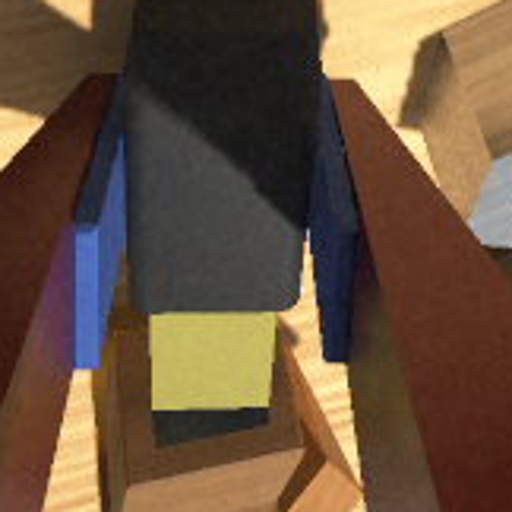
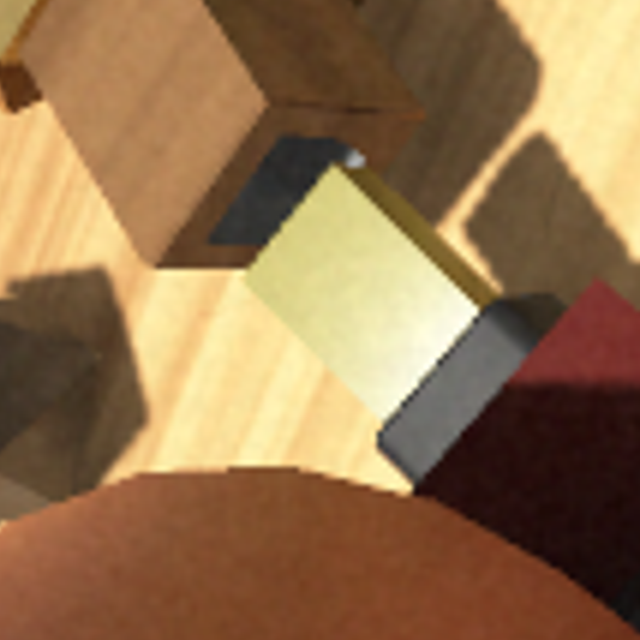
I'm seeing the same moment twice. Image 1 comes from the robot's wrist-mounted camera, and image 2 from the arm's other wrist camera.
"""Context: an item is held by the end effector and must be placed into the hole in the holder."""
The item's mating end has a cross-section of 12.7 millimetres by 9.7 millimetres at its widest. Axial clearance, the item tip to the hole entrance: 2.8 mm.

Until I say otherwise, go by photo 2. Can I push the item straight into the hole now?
Not yet. Tilt the item's tail end 12° left and 10° towards the camera, pivoting on its tip. Turn it 12° counterclockwise, as seen from its tail end. Shift the item 1 mm left and 1 mm towards the camera. Then push it straight in.
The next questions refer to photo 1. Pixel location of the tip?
(212, 369)
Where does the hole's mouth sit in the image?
(207, 389)
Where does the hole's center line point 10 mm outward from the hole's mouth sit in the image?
(218, 356)
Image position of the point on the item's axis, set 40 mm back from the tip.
(222, 100)
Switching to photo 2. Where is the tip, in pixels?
(316, 220)
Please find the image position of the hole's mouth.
(291, 192)
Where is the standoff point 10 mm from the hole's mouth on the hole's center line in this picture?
(348, 283)
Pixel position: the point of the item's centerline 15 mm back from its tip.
(441, 344)
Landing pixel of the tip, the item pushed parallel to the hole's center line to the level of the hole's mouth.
(300, 196)
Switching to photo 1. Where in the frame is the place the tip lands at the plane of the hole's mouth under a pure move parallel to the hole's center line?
(209, 378)
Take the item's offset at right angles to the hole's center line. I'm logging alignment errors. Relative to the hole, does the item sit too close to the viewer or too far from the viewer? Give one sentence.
It sits too far from the viewer.
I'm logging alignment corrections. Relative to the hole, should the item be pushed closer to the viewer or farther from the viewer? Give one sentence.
It should be pushed closer to the viewer.
